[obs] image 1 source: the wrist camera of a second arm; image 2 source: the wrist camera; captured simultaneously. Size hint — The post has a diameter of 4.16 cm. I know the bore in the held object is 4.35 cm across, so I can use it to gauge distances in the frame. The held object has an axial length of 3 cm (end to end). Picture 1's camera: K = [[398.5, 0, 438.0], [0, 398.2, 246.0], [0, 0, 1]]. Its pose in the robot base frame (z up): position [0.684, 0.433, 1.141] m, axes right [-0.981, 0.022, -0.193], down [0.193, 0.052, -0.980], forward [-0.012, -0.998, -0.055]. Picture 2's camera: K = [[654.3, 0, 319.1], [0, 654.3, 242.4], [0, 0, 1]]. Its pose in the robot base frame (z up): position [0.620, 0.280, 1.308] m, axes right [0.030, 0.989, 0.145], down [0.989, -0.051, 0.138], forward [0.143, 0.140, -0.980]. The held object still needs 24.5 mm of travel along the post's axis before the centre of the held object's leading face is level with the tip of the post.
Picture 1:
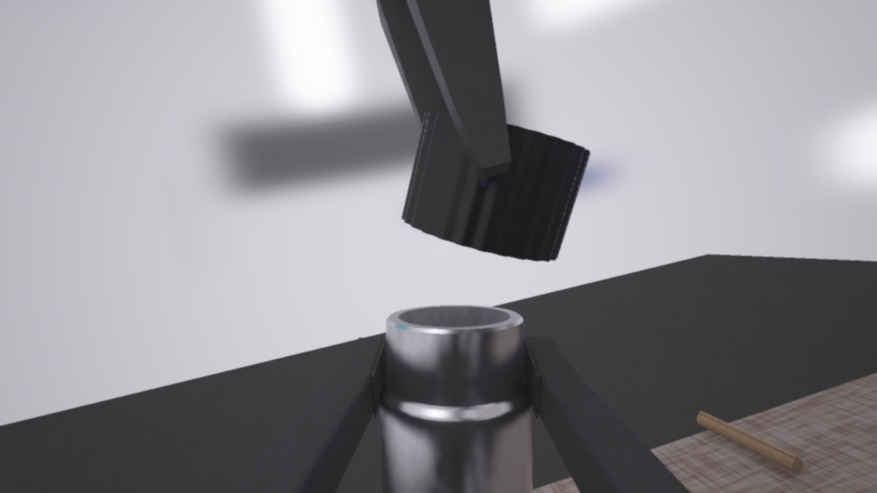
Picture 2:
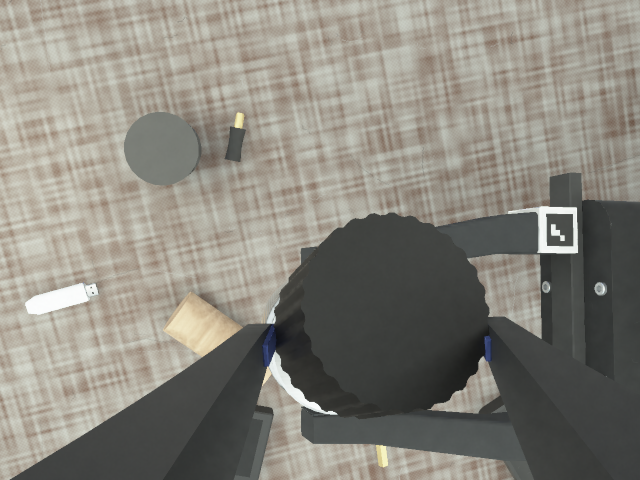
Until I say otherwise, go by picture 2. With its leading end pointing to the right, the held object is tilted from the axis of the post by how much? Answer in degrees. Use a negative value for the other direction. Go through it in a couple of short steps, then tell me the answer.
Leading end at [356, 330]
30 mm back along its center line: [398, 308]
If it were straight, that would be at [377, 342]
The difference has a component of 23.3 px to the right
At about 4.25 px/mm, that's 23.3 / 4.25 = 5.5 mm
Its rear end leans asin(5.5 / 30) = 11° that way, so its leading end points to the left
Final answer: -11

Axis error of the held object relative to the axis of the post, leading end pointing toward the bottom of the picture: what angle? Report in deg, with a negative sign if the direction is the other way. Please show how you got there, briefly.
Leading end at [356, 330]
30 mm back along its center line: [398, 308]
If it were straight, that would be at [377, 342]
The difference has a component of 33.2 px toward the top of the picture
At about 4.34 px/mm, that's 33.2 / 4.34 = 7.6 mm
Its rear end leans asin(7.6 / 30) = 15° that way, so its leading end points toward the bottom of the picture
Final answer: 15

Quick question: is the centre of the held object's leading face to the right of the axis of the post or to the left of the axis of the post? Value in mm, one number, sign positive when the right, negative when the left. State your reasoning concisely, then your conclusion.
Leading end at [356, 330], post at [337, 347]
Gap along the axis ≈ 24.5 mm
Pushed straight on, it lands at [344, 323]
Its miss has a component of 6.6 px to the right
Scale that way ≈ 3.18 px/mm
Offset = 6.6 / 3.18 = 2.1 mm
Final answer: 2.1

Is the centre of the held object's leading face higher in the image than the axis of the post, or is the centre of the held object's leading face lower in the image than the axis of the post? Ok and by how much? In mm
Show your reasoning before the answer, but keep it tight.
Leading end at [356, 330], post at [337, 347]
Gap along the axis ≈ 24.5 mm
Pushed straight on, it lands at [344, 323]
Its miss has a component of 24.6 px toward the top of the picture
Scale that way ≈ 3.22 px/mm
Offset = 24.6 / 3.22 = 7.6 mm
Final answer: 7.6 mm higher
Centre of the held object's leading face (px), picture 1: [478, 235]
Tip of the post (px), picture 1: [454, 315]
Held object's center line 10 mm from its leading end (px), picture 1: [487, 202]
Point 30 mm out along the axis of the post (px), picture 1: [452, 217]
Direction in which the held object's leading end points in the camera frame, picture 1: [-0.24, 0.95, 0.21]
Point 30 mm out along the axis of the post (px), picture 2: [352, 361]
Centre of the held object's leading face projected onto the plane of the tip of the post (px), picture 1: [479, 316]
